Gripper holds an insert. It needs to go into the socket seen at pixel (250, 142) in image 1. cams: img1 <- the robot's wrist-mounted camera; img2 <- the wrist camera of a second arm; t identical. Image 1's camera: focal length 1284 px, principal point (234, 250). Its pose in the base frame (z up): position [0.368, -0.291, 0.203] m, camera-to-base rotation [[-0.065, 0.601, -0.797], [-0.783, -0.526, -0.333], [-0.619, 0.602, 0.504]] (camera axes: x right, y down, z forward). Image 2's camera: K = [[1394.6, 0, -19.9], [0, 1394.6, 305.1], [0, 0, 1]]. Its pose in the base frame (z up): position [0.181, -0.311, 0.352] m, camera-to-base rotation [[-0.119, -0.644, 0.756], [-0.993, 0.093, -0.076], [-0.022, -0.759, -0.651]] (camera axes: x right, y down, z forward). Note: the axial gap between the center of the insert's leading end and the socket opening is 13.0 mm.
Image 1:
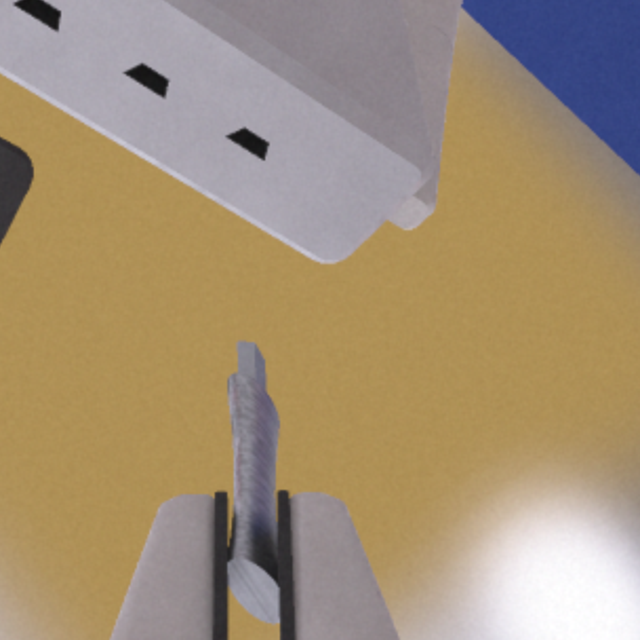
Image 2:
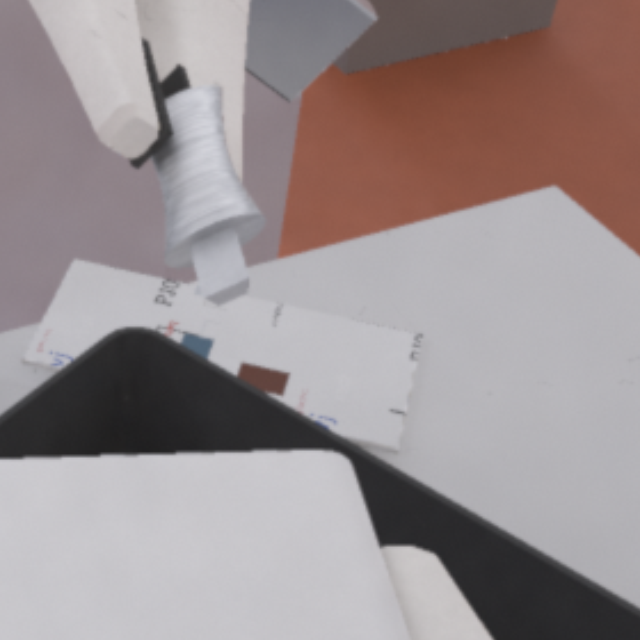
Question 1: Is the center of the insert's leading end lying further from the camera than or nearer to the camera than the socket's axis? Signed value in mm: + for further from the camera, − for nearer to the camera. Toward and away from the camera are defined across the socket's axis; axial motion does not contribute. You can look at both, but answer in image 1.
17
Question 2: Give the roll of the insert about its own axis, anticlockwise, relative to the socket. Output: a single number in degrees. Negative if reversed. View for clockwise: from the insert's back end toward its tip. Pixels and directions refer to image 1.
-30
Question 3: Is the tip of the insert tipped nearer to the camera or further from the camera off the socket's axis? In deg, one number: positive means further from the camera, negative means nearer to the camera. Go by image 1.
0
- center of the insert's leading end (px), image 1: (252, 352)
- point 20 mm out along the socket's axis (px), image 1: (253, 269)
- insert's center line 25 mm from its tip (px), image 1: (255, 553)
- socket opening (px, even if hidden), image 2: (115, 518)
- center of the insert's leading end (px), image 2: (229, 293)
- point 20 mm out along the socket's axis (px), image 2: (91, 359)
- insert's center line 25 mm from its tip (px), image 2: (184, 133)
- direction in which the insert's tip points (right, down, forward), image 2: [0.04, 0.64, -0.76]
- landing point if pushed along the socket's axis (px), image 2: (259, 399)
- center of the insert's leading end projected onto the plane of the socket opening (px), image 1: (251, 270)
